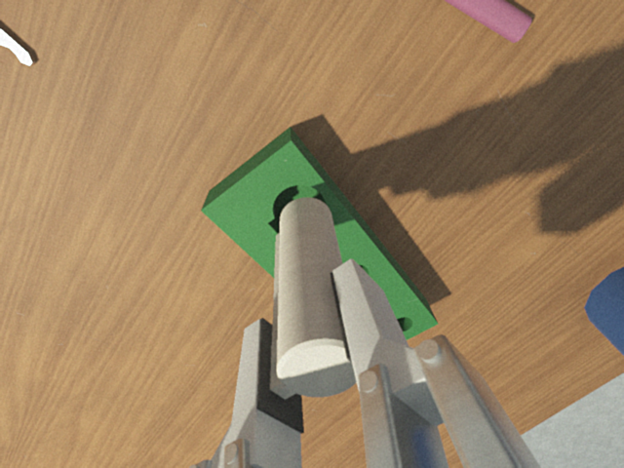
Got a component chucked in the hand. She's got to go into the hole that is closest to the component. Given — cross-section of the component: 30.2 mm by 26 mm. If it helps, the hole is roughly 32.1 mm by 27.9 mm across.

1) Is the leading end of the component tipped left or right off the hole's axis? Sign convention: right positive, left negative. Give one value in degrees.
0.0
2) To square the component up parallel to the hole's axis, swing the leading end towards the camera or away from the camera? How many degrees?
0.0°
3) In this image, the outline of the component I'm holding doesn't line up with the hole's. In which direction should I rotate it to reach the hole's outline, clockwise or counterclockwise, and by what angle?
Clockwise, 1.8°.
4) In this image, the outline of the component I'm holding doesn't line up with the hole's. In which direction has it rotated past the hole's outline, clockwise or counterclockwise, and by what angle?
Counterclockwise, 1.8°.
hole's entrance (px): (299, 209)
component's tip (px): (306, 219)
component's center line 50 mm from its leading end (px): (312, 284)
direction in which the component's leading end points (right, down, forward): [-0.07, -0.53, 0.84]
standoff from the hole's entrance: 7 mm
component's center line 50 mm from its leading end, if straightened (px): (312, 284)
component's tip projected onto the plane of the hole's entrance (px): (305, 212)
